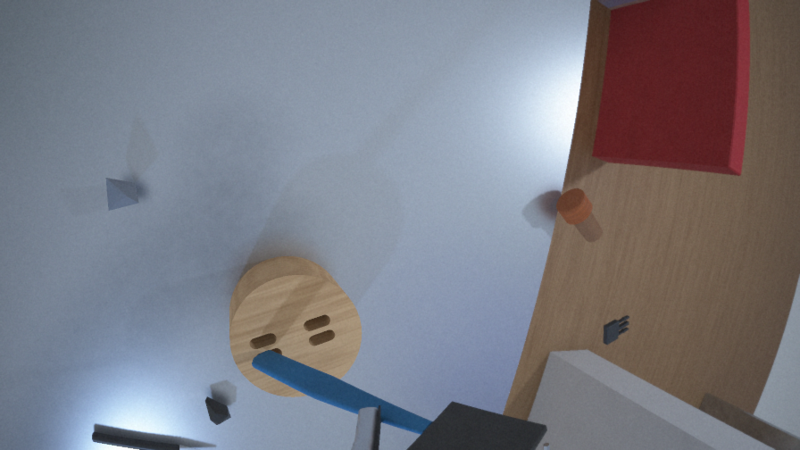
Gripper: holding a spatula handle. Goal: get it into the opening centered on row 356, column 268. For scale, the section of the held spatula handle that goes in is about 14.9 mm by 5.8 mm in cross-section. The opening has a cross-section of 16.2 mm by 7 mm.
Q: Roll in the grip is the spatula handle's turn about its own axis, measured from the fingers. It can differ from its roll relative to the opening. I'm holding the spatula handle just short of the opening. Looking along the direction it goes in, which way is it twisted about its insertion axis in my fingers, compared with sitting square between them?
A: Counterclockwise

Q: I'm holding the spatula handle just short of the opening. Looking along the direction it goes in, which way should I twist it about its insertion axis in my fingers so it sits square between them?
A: Clockwise

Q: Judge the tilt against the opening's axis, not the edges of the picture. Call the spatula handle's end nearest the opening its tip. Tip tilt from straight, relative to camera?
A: 7° away from the camera.

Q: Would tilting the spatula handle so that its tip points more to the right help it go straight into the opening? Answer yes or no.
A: yes

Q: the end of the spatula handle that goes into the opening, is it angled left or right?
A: left

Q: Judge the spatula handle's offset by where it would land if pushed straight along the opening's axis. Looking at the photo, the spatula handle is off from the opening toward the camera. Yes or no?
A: Yes

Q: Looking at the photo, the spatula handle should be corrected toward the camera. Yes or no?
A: No

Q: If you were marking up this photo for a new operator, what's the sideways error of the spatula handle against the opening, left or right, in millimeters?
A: Left, 5.6 mm

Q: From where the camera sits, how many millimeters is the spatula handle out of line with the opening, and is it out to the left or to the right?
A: 5.6 mm, to the left
